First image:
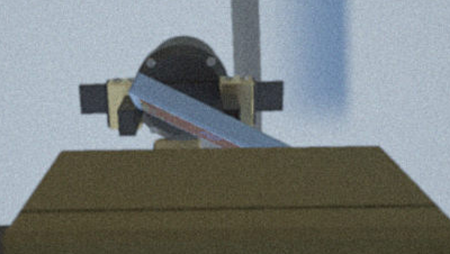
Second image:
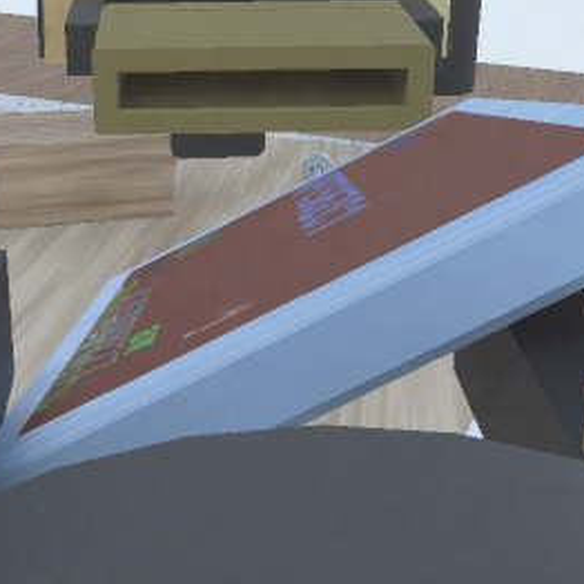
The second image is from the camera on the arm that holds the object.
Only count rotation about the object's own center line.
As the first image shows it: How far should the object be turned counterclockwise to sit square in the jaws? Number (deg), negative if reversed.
26
